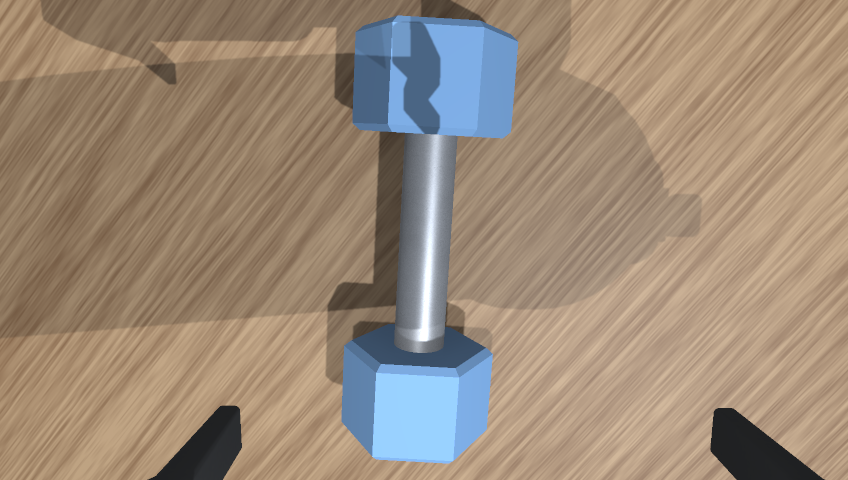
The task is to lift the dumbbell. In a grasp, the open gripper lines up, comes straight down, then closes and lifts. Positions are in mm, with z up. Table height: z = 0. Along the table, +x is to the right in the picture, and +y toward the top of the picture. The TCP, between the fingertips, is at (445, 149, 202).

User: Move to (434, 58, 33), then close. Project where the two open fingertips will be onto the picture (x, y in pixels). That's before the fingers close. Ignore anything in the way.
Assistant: (330, 436) and (514, 437)

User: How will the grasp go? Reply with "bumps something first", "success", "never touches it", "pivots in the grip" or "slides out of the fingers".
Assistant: slides out of the fingers

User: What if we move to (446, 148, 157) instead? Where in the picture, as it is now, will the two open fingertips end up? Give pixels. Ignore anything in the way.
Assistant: (293, 351) and (635, 352)

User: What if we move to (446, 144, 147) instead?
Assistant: (303, 352) and (625, 353)
